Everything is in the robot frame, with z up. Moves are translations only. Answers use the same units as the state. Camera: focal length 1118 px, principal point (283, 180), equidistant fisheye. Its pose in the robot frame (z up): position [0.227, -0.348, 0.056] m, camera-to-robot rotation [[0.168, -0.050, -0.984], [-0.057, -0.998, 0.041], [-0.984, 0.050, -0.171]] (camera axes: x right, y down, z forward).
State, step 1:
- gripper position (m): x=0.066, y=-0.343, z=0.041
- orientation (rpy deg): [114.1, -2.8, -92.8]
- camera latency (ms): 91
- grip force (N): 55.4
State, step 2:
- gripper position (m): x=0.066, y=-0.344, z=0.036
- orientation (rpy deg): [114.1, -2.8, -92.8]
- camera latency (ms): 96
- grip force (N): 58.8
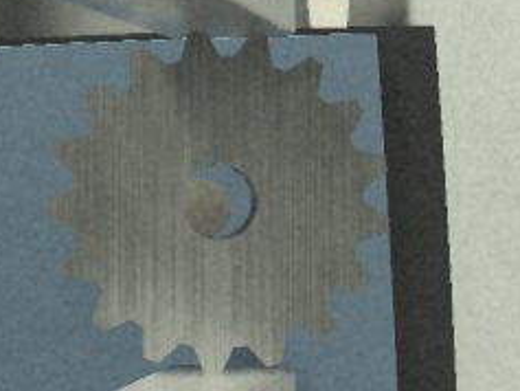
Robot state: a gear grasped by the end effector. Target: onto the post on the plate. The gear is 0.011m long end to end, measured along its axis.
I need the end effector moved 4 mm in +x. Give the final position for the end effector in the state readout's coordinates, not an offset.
x=0.070, y=-0.344, z=0.036
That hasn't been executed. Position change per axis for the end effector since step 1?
x=0.000, y=-0.001, z=-0.005
